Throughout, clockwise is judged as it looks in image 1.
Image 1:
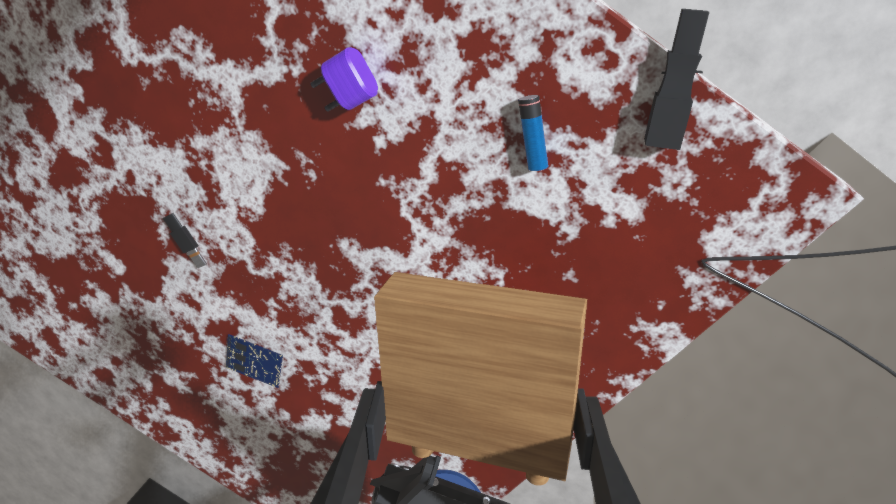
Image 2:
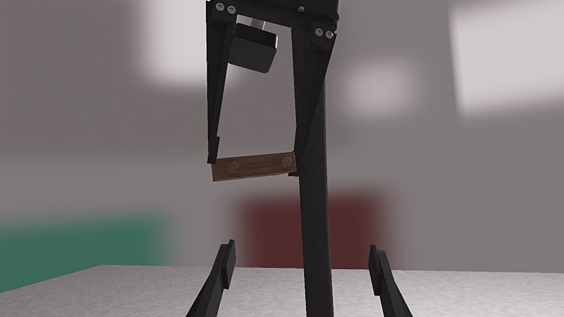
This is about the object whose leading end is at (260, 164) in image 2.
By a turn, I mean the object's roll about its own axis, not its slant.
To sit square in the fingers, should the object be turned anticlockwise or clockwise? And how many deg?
14.1° anticlockwise
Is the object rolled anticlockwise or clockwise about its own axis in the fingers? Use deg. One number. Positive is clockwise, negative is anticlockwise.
14.1
